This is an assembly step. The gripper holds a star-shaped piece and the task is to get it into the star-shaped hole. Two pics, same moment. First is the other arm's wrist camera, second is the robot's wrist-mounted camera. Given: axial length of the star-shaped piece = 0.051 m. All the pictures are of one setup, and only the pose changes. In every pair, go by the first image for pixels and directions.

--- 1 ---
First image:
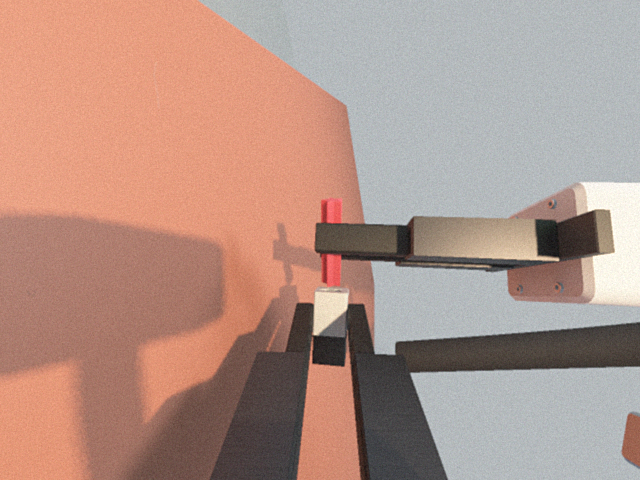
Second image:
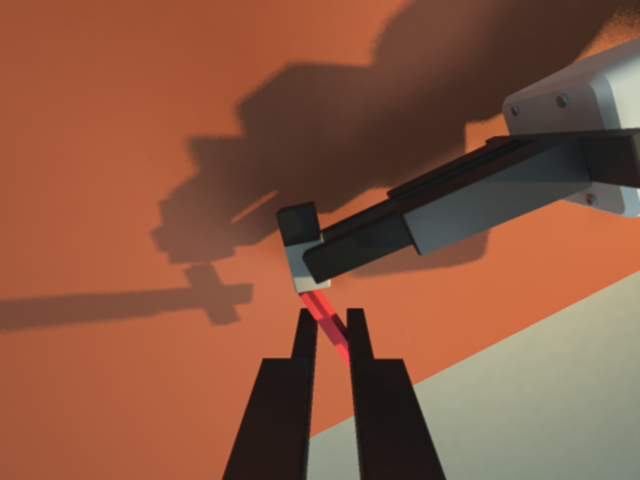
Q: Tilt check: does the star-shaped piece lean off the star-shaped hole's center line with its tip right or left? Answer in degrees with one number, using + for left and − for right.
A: -1
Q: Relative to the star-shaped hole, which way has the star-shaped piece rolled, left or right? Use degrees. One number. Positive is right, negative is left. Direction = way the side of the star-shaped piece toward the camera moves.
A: +1
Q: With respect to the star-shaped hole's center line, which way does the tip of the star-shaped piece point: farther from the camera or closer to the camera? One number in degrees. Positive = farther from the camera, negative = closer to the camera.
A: +20
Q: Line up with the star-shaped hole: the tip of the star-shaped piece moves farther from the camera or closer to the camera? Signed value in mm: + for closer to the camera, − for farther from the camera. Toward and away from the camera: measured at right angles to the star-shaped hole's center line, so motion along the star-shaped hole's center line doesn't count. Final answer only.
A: +4.8
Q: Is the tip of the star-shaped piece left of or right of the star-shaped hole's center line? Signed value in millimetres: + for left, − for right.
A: +0.2
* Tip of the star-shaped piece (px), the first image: (331, 282)
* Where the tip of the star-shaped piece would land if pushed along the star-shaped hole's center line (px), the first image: (331, 288)

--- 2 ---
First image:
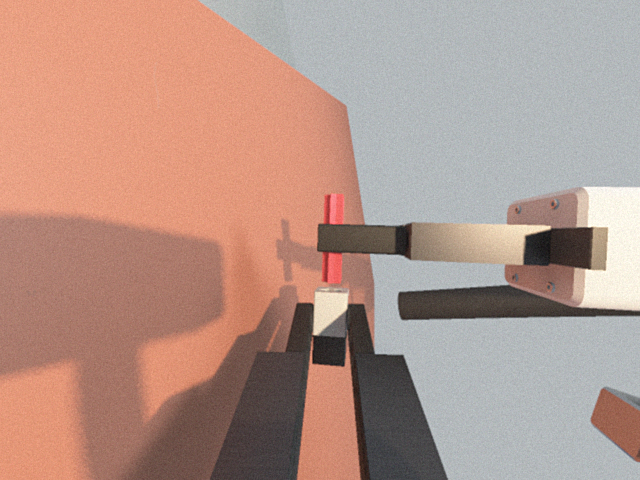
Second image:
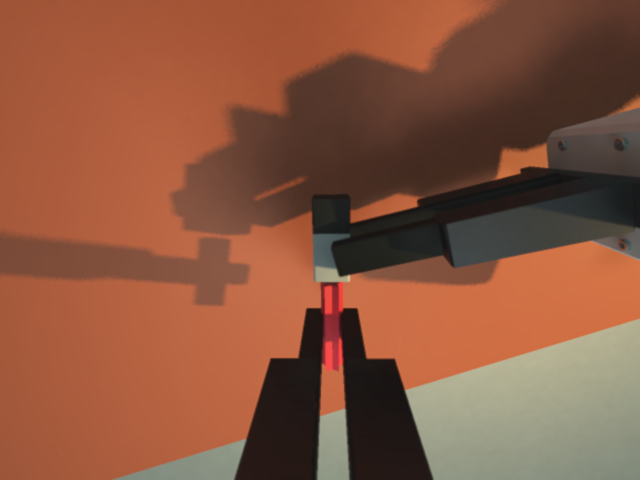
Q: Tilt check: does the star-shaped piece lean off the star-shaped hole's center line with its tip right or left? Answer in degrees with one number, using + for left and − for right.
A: 0
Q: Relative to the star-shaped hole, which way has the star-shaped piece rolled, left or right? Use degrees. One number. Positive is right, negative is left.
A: 0
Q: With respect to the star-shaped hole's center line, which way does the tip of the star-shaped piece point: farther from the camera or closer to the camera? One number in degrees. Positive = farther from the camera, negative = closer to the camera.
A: 0
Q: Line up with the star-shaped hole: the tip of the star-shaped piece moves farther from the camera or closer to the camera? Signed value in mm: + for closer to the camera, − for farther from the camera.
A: 0.0
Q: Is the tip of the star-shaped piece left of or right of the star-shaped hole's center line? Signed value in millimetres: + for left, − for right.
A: 0.0
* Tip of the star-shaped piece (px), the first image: (332, 282)
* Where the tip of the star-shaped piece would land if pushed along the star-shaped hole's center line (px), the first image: (331, 289)
